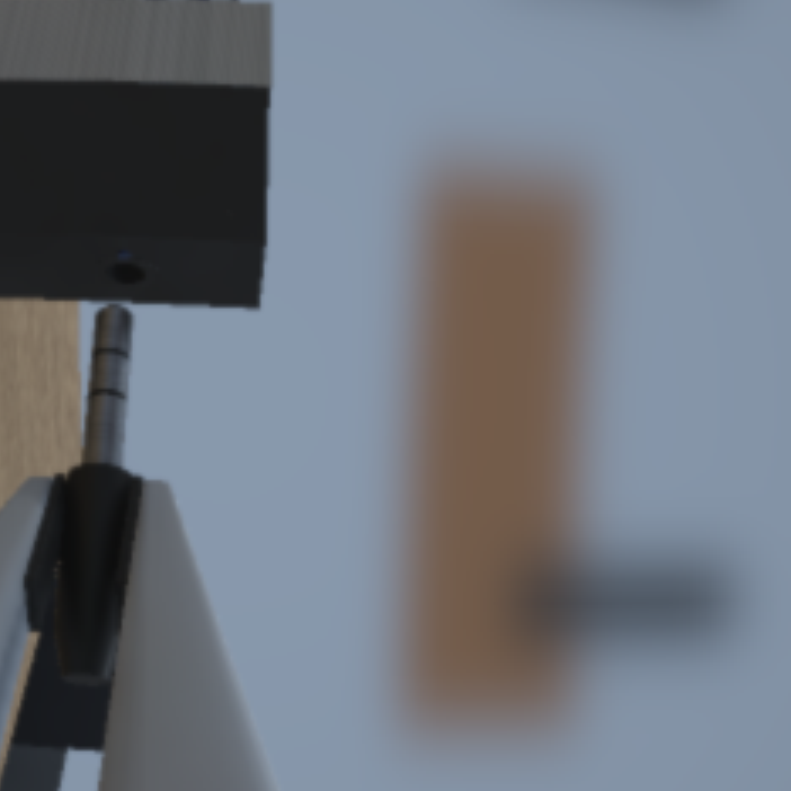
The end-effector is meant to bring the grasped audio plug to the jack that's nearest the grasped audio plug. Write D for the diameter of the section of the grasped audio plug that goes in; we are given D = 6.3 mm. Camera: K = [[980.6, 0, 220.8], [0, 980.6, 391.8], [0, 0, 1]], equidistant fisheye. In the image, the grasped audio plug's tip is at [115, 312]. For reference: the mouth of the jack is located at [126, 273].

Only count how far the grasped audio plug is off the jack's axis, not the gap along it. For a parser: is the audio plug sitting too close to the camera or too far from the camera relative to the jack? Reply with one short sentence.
It is too close to the camera.

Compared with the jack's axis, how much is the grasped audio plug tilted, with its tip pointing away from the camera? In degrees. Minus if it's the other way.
+6

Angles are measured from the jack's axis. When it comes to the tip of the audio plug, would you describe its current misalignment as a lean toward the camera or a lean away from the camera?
Away
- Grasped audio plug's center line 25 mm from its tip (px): [103, 447]
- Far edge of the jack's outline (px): [124, 283]
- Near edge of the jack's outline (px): [127, 263]
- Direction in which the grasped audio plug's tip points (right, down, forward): [0.02, -0.86, 0.50]

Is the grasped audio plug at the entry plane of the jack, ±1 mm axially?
No
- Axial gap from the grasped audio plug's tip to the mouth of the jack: 8.8 mm
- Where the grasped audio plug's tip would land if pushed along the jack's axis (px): [119, 266]
